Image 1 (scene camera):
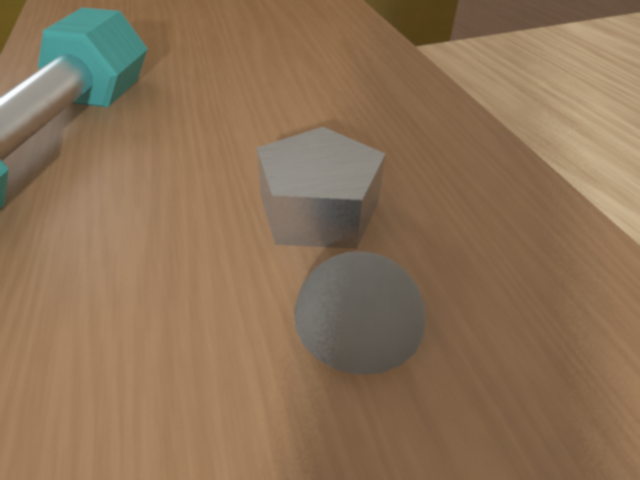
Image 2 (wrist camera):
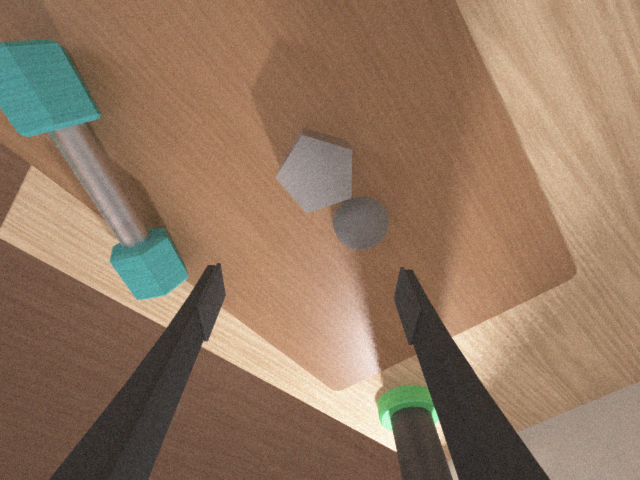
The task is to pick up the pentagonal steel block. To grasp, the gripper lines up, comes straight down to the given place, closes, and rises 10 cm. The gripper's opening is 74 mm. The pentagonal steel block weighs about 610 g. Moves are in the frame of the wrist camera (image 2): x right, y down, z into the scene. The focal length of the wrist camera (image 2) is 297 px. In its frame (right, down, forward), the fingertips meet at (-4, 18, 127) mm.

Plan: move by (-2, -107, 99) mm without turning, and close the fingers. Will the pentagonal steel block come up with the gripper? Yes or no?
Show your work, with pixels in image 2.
Open fingertips: (263, 120) and (361, 124)
Their height above the table: 16 mm
Way in: clear.
The fingers overlap it by 13 mm from their tips.
They only catch its edge, so the first finger pushes it aside.
Answer: No

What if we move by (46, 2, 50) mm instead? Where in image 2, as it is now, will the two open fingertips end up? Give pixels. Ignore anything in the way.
(328, 272) and (451, 275)

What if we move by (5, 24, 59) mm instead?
(262, 305) and (380, 307)

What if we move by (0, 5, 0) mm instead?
(223, 291) and (396, 294)
